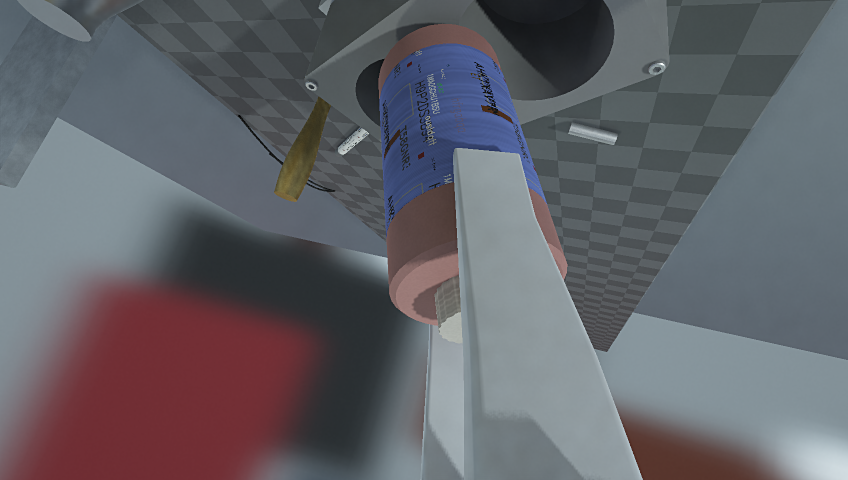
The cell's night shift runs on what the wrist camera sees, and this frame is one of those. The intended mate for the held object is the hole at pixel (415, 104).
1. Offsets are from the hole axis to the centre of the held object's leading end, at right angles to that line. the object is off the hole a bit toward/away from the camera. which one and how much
toward, 32.7 mm

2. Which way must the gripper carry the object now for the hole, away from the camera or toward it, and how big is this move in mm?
Away from the camera, 32.7 mm.

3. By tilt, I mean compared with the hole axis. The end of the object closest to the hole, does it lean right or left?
It leans left.

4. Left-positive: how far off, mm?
-9.8 mm

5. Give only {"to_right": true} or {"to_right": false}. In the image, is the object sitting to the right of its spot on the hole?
{"to_right": true}

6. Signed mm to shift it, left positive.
9.8 mm

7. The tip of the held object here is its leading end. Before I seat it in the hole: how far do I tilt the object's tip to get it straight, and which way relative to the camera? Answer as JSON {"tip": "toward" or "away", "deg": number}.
{"tip": "toward", "deg": 16}

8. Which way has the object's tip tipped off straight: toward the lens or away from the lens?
Away from the lens, by 16°.
